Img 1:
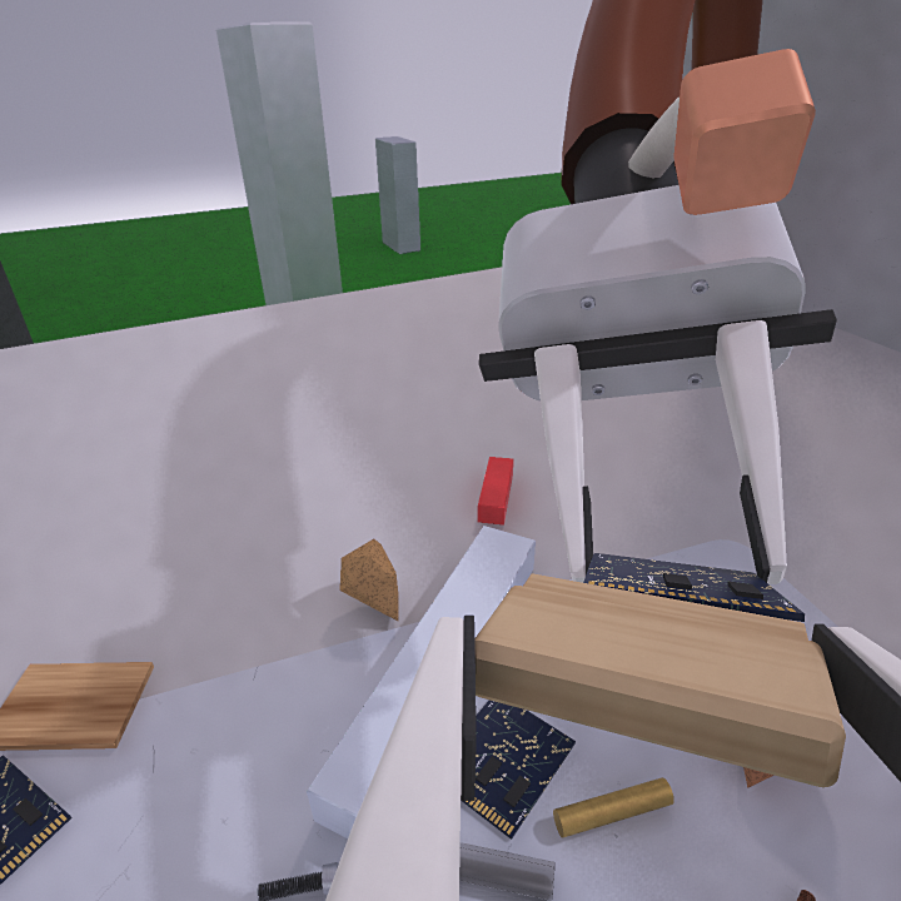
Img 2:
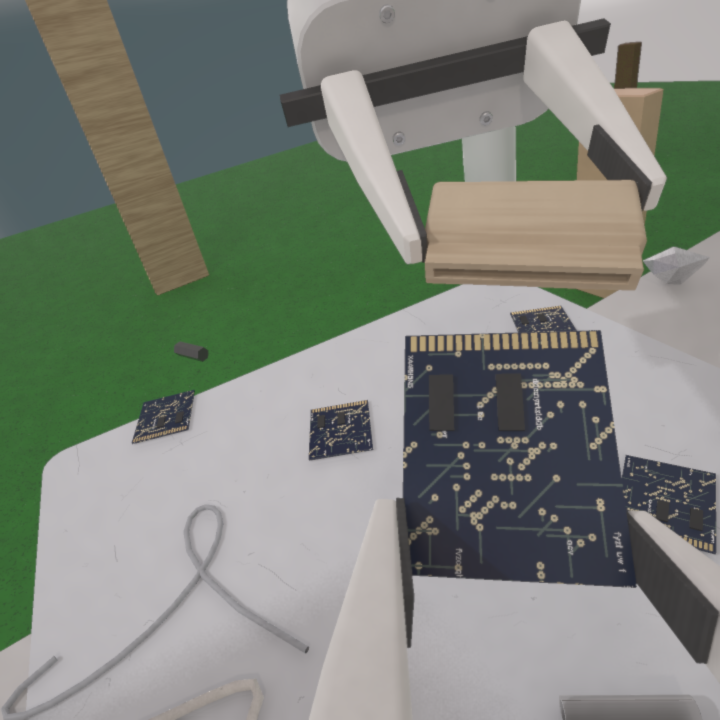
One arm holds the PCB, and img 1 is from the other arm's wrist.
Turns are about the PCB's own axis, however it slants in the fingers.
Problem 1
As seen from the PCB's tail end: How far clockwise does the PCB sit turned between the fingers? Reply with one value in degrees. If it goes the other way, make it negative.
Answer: -10
